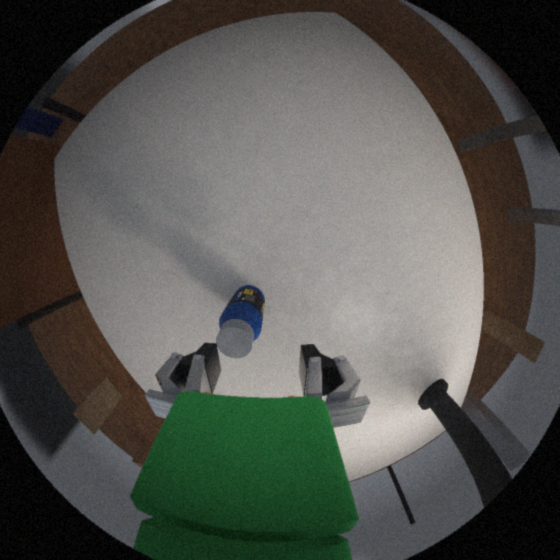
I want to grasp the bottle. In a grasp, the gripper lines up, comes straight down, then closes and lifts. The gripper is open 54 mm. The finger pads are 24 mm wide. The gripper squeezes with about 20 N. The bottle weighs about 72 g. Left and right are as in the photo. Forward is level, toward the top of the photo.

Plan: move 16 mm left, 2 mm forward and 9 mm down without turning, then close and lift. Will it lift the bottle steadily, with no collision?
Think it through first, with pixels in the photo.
Open fingertips: (201, 346) and (275, 349)
Their height above the table: 107 mm
Way in: clear.
Between the pads: nothing. They close 8 mm short of it.
Answer: No.

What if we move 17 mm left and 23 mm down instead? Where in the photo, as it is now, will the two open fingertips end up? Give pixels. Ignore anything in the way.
(205, 339) and (273, 341)

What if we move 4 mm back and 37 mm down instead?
(230, 336) and (294, 337)

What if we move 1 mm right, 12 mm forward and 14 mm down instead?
(223, 332) and (300, 333)

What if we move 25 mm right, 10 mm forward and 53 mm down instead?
(260, 313) and (320, 313)

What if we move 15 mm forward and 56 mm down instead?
(232, 307) and (292, 307)

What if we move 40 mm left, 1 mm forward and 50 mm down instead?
(192, 322) and (247, 324)

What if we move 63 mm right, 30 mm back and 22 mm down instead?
(305, 370) and (363, 364)

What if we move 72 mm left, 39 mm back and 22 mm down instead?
(162, 368) and (213, 376)
